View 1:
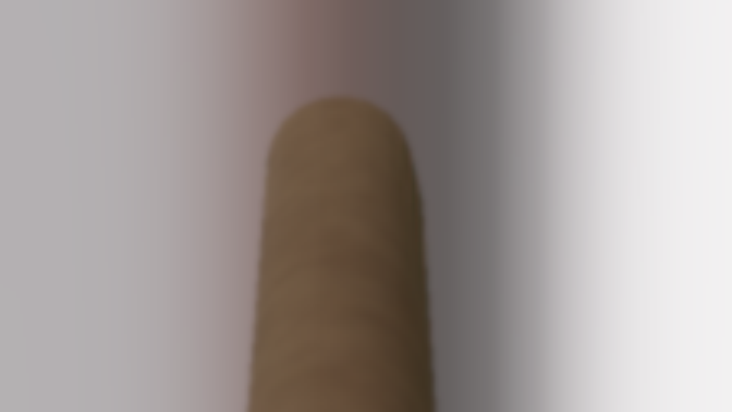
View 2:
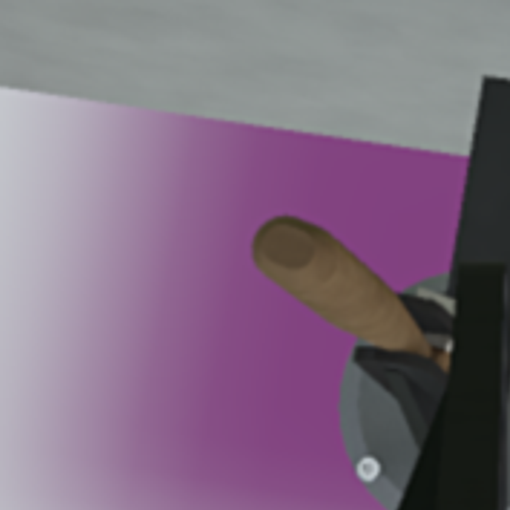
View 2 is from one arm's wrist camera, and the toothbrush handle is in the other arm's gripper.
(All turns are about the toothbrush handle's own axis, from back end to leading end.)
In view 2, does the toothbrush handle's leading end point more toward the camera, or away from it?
toward
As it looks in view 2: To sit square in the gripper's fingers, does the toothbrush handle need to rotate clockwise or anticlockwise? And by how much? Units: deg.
13° anticlockwise
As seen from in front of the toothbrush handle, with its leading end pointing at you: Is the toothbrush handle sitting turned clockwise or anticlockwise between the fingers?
clockwise
